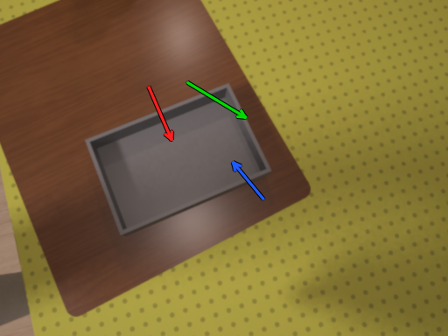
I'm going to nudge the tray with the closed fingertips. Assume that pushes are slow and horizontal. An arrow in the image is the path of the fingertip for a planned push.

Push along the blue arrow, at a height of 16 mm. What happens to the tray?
It slides, and turns counterclockwise by about 15° (seen from above).
